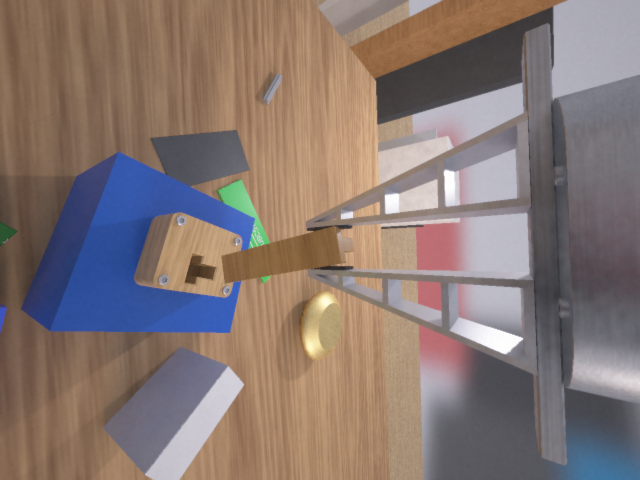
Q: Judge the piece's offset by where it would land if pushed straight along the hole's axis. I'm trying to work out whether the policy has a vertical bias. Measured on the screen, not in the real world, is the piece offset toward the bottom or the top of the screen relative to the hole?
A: Top
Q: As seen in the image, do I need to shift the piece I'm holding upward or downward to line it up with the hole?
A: downward
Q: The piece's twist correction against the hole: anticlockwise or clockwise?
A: The twist correction is clockwise.
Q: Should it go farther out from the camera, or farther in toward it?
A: Farther in toward the camera, 5 mm.
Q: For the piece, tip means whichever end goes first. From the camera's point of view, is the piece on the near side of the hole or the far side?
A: The far side.
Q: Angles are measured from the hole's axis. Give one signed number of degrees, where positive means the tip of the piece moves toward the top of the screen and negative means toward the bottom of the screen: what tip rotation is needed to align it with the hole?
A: 10
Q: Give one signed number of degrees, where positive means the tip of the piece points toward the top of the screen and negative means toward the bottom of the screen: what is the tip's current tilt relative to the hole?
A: -10
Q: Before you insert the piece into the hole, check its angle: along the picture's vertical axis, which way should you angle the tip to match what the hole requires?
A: Up
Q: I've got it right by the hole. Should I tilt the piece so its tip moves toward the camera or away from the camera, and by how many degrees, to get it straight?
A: Tip away from the camera, 2°
